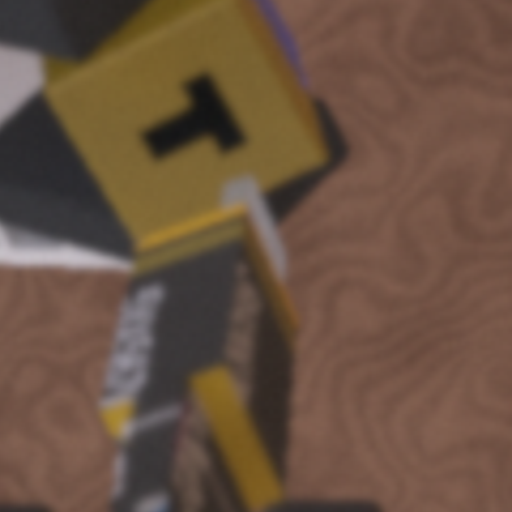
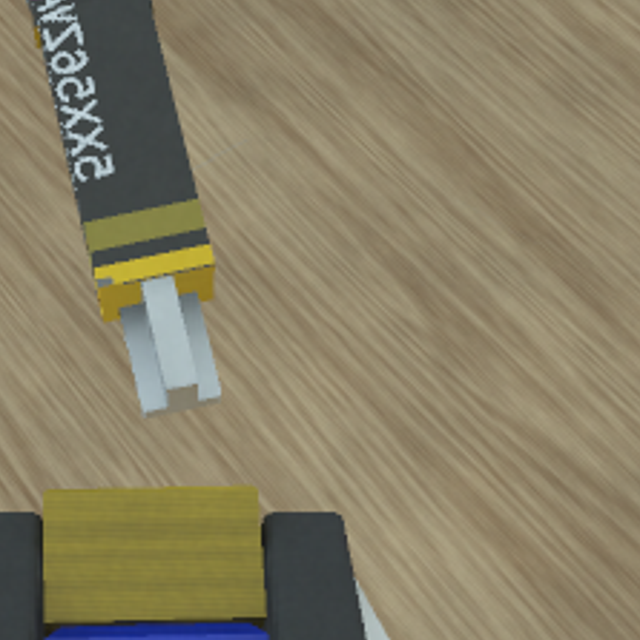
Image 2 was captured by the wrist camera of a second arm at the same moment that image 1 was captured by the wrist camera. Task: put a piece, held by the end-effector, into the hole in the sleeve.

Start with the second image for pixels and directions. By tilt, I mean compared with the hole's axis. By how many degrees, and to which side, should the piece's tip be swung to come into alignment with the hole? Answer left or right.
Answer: 10 degrees, left
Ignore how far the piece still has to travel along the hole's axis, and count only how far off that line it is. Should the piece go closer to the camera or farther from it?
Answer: Closer
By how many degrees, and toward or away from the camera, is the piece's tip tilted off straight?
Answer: 5 degrees, away from the camera.
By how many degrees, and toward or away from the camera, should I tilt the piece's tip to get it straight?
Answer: 5 degrees, toward the camera.
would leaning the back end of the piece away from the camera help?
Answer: yes
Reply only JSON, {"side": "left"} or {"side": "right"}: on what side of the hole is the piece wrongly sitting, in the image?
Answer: {"side": "right"}
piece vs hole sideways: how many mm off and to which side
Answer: 4 mm, right
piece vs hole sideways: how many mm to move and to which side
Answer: 4 mm, left
